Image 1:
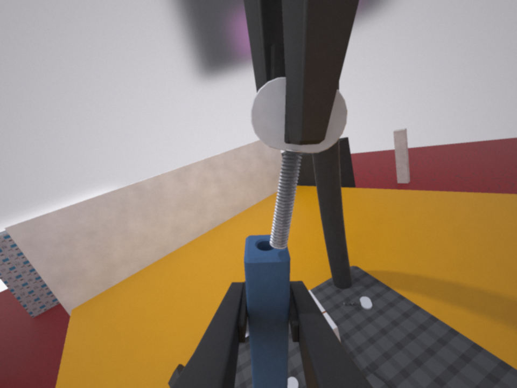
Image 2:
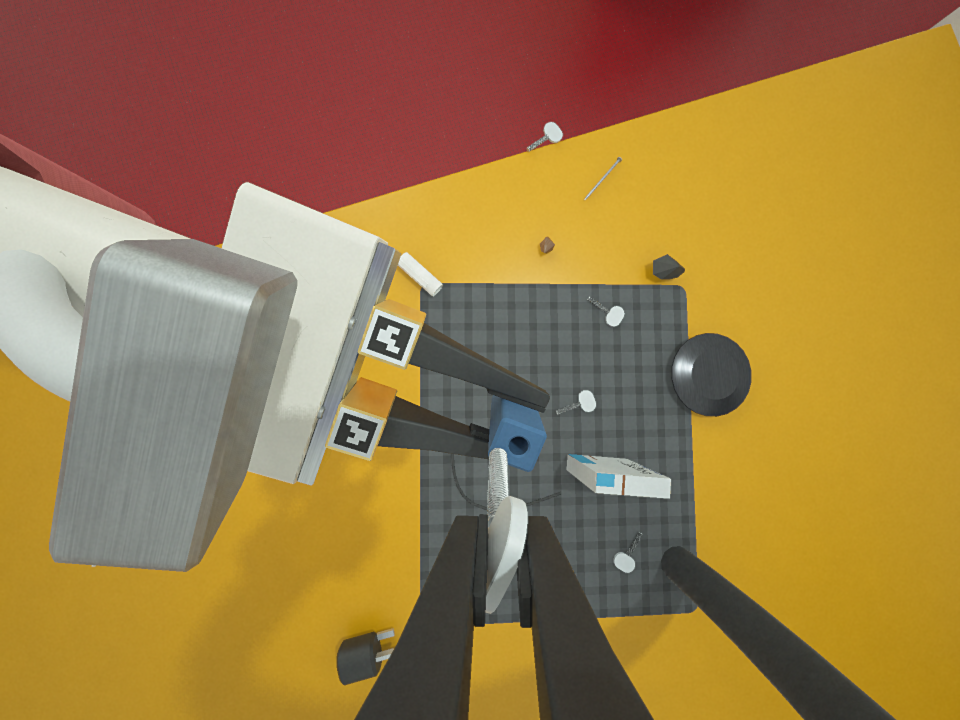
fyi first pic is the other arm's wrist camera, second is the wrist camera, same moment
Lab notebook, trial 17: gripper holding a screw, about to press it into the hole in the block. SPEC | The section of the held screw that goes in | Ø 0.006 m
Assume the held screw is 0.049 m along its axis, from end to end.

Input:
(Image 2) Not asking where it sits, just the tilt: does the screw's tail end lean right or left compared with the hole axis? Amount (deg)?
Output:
0.7° left

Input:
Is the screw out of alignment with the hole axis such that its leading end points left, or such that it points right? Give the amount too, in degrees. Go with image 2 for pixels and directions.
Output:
0.7° right

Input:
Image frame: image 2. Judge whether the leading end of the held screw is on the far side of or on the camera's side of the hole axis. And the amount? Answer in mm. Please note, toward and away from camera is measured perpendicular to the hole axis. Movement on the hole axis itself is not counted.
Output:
1.1 mm to the far side

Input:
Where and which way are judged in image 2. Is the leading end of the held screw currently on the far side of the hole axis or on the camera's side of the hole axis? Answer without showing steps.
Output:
far side

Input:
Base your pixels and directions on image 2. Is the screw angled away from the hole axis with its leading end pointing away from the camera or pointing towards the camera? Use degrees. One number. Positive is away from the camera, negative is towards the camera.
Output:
-8.8

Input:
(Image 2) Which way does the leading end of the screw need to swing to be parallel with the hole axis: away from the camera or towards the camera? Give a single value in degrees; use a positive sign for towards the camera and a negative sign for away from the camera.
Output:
-8.8
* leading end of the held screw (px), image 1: (278, 244)
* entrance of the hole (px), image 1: (265, 244)
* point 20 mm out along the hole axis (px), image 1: (264, 193)
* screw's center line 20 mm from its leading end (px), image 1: (287, 187)
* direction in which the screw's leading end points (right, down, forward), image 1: [-0.11, 0.95, 0.28]
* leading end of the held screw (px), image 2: (498, 455)
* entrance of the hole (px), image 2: (518, 446)
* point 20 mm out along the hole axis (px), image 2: (522, 474)
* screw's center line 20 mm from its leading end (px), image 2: (498, 494)
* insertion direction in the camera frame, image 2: [0.05, -0.17, 0.99]
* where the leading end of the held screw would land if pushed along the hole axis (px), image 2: (498, 450)
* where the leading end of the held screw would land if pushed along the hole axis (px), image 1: (278, 253)

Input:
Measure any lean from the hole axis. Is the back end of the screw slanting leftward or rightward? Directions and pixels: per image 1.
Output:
It slants rightward.
